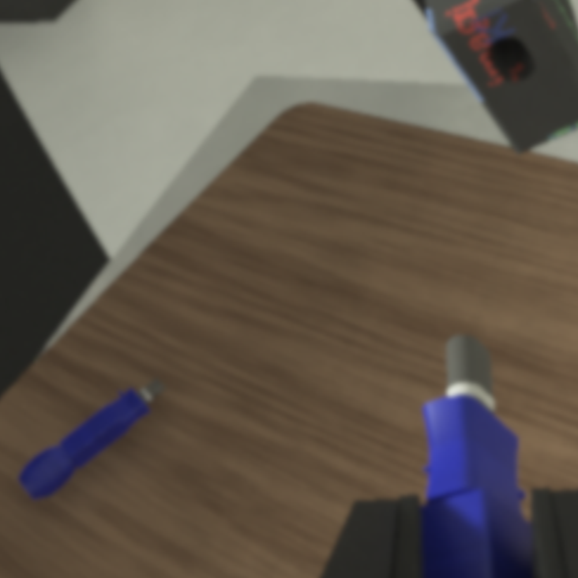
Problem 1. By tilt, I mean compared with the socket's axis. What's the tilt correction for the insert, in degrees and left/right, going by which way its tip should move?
4° left
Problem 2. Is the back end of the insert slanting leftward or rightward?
It slants leftward.
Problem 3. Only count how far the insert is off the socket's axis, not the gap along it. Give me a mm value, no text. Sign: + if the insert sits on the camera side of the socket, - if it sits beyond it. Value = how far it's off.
-18
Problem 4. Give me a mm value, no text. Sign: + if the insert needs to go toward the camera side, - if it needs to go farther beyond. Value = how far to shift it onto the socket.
18
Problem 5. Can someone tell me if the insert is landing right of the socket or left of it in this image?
It's landing left of it.
